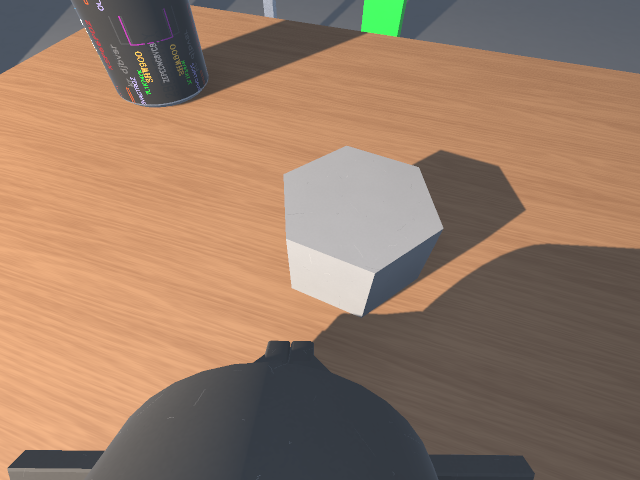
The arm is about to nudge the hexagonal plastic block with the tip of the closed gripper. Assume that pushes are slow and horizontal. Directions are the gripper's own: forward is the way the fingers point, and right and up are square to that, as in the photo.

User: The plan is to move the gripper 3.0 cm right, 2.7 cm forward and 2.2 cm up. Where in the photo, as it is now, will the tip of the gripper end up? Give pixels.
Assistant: (358, 285)

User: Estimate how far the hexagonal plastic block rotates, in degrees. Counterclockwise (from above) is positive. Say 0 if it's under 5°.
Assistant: 17
